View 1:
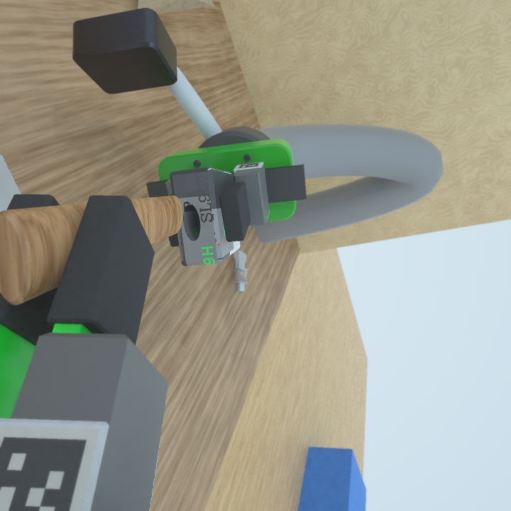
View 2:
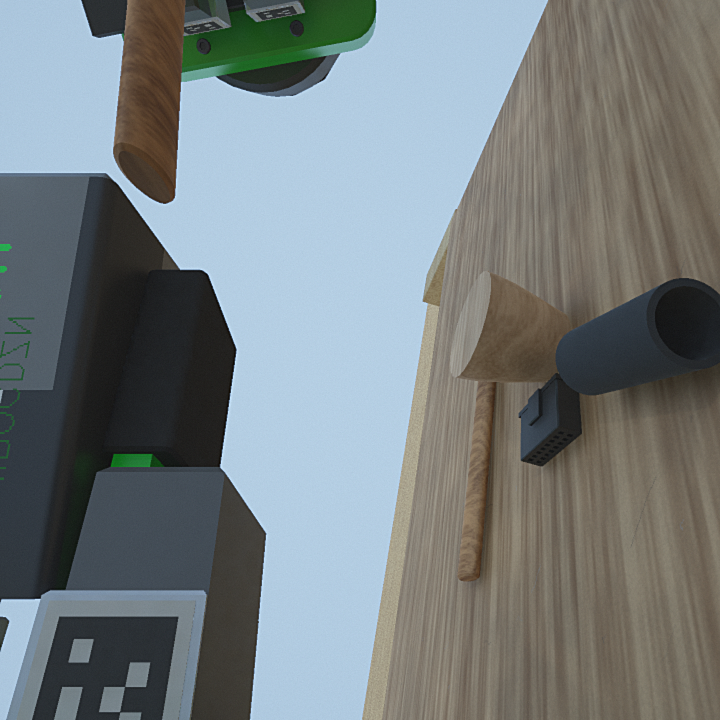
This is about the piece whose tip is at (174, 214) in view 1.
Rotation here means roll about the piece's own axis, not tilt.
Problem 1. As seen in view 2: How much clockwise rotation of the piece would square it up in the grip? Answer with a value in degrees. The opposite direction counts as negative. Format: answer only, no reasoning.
0
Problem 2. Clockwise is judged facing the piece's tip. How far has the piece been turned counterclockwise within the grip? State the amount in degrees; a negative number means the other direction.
0
